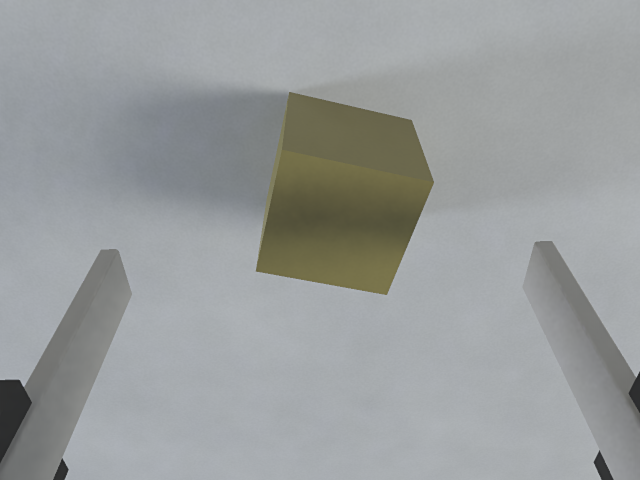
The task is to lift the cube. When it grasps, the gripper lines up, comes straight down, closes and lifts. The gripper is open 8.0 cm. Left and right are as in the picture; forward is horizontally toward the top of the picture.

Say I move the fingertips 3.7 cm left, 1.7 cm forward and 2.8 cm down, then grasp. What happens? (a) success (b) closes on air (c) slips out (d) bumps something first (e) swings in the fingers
d
